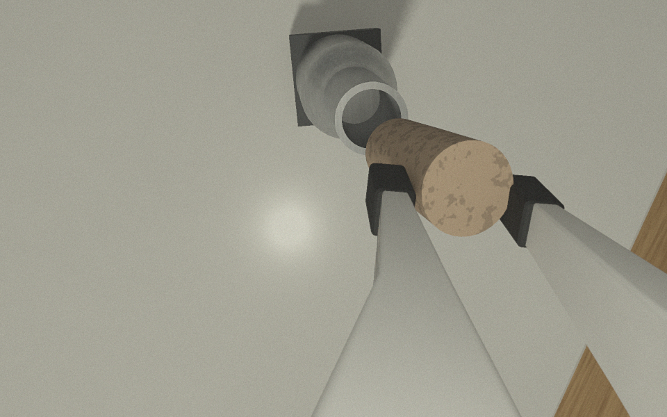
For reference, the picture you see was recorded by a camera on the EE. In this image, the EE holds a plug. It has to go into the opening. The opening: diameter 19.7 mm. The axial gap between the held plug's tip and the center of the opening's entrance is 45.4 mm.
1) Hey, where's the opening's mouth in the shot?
[371, 119]

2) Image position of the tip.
[397, 151]

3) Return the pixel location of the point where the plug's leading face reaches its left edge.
[365, 153]

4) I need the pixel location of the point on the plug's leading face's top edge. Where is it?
[397, 118]

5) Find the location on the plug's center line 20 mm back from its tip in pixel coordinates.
[425, 166]

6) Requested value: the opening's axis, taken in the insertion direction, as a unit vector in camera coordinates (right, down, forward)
[-0.10, -0.31, 0.94]

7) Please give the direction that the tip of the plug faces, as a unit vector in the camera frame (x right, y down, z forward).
[-0.24, -0.26, 0.93]

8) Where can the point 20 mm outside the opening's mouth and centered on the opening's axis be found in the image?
[381, 131]

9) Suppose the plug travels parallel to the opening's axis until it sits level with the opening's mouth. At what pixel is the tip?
[371, 119]

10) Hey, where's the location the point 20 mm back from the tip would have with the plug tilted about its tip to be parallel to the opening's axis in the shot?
[413, 171]

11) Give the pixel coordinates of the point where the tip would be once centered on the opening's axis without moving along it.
[397, 150]

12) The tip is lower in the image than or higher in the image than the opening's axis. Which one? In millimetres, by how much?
lower, 0.2 mm

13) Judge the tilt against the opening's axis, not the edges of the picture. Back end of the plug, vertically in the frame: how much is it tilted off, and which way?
3°, up

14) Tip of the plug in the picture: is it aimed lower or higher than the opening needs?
lower

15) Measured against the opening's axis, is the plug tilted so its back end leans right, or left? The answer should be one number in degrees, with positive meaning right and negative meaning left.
+8

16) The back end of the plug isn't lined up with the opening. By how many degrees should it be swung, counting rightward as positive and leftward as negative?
-8°
